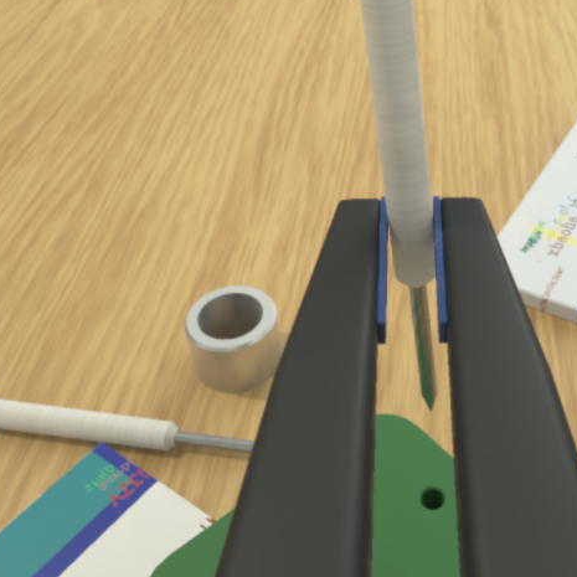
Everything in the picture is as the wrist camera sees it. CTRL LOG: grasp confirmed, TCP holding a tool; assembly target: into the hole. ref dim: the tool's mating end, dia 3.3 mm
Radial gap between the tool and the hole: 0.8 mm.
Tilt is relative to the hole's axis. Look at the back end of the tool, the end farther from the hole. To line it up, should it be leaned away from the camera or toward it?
Toward it
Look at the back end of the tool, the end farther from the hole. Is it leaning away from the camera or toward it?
Away
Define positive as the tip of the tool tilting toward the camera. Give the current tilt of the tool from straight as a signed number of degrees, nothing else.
5
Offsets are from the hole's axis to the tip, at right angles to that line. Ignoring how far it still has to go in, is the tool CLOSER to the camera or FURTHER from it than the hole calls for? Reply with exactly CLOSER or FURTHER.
FURTHER
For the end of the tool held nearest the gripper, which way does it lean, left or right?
left
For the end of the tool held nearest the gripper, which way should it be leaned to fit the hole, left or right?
right
